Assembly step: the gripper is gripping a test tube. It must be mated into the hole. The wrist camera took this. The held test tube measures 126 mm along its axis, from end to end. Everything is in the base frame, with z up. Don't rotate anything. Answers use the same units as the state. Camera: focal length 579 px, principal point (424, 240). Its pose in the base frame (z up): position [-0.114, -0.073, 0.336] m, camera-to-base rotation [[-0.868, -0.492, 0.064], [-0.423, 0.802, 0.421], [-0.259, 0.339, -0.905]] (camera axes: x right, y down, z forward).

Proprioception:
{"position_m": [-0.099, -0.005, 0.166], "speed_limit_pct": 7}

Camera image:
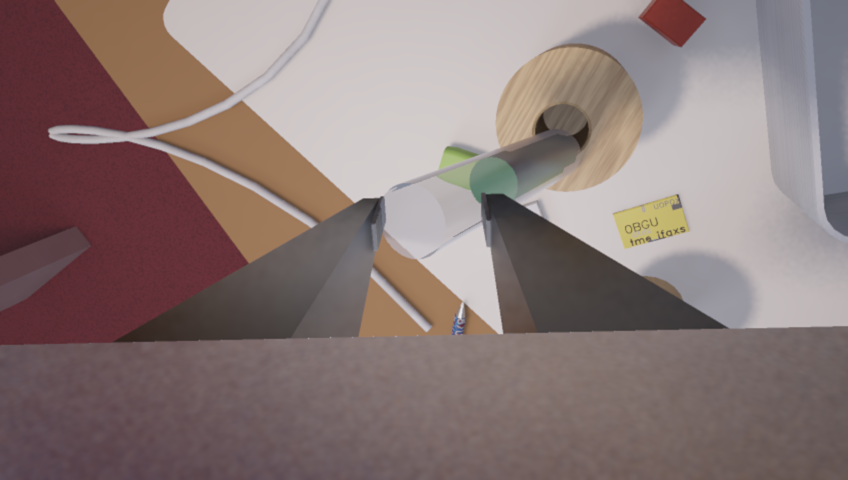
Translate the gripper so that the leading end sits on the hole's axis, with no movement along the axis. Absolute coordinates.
[-0.096, -0.015, 0.166]
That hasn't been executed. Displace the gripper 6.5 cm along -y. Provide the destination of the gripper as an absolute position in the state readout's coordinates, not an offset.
[-0.099, -0.070, 0.166]
